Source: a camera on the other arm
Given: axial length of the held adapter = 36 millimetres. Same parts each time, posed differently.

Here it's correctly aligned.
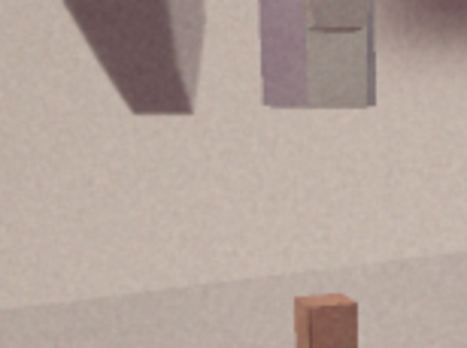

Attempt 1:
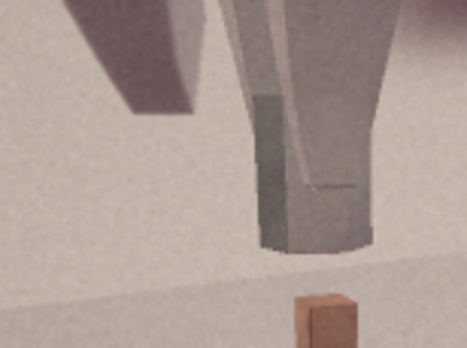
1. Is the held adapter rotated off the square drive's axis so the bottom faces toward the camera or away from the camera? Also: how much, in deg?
0°
